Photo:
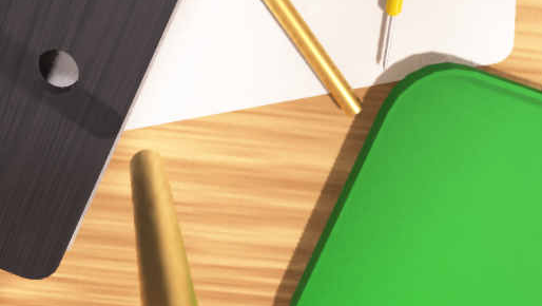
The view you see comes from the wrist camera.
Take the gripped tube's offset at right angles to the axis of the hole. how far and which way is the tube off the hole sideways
29 mm right

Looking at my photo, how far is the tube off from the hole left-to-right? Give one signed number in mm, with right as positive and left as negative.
+29 mm

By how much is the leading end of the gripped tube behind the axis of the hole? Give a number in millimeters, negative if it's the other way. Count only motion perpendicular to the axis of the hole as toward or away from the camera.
11

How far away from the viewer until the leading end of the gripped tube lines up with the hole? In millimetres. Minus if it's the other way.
-11

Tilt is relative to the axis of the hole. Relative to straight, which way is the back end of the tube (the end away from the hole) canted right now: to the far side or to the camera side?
Camera side

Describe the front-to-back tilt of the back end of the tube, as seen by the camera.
Leaning toward the camera

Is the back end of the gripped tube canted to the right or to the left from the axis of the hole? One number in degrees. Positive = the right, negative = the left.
4

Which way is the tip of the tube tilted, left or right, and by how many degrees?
Left, 4 degrees

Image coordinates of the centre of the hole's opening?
(56, 72)

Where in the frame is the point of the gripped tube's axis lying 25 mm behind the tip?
(152, 202)

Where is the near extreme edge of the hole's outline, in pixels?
(62, 51)

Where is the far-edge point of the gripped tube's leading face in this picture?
(141, 183)

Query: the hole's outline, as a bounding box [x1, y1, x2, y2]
[34, 49, 78, 93]

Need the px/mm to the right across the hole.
4.1

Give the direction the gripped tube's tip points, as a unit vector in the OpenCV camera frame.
[-0.10, -0.43, 0.90]

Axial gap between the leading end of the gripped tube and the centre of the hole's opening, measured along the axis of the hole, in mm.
14 mm

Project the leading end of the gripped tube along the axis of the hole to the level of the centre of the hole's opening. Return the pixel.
(149, 147)
